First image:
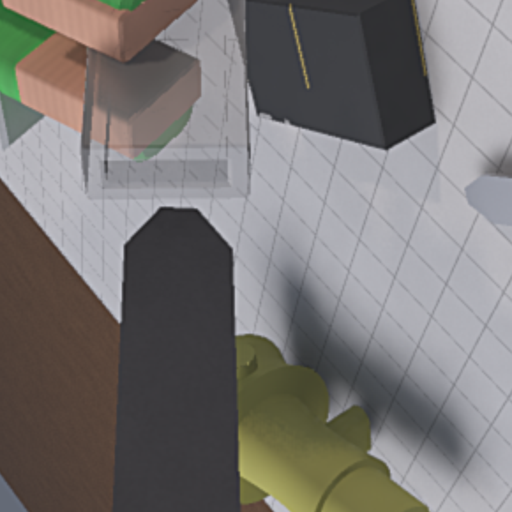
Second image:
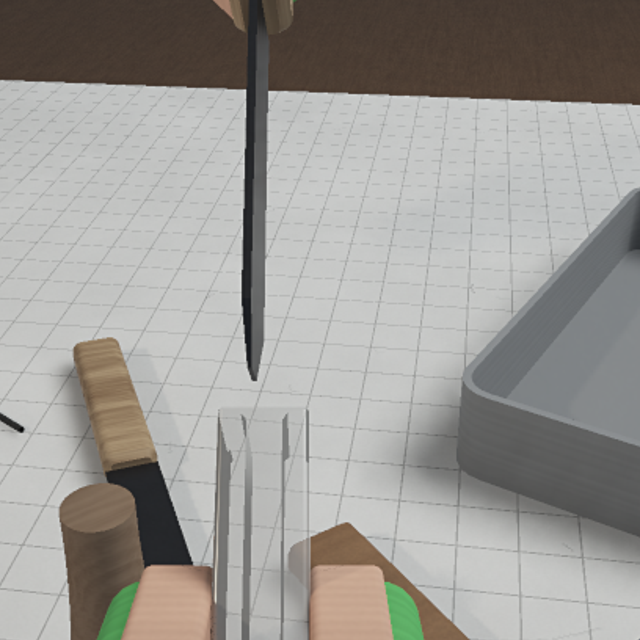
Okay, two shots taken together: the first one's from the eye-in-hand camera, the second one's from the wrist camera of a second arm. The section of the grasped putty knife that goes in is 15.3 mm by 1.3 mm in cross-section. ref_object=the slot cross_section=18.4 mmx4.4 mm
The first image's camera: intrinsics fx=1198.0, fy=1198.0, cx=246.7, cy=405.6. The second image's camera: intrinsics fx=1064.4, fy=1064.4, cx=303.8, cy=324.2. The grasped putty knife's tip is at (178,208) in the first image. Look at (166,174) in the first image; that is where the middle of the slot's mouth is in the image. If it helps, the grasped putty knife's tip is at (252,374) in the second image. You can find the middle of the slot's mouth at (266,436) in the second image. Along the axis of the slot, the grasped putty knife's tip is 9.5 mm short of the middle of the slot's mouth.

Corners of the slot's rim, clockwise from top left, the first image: (103,163), (228,162), (228,184), (106,185)
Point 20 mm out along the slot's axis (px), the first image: (165,274)
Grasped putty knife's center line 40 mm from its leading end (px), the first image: (177,439)
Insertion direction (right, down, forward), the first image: [-0.03, -0.81, 0.58]
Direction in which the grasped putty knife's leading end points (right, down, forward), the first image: [-0.03, -0.81, 0.58]
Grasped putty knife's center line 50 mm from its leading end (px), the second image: (258,73)
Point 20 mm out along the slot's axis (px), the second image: (268,298)
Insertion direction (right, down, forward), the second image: [0.00, 0.92, -0.39]
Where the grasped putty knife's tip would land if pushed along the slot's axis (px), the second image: (250,441)
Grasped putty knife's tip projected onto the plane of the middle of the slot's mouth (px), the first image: (179,163)

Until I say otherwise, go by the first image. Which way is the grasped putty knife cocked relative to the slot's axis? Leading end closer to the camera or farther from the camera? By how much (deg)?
0.0°

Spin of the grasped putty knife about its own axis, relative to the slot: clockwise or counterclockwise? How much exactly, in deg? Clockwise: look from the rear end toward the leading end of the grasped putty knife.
Clockwise, 4.5°

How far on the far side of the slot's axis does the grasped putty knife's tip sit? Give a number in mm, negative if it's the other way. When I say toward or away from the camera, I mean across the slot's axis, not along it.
-2.3

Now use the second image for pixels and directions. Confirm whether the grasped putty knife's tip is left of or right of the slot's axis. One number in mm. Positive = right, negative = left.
-2.1
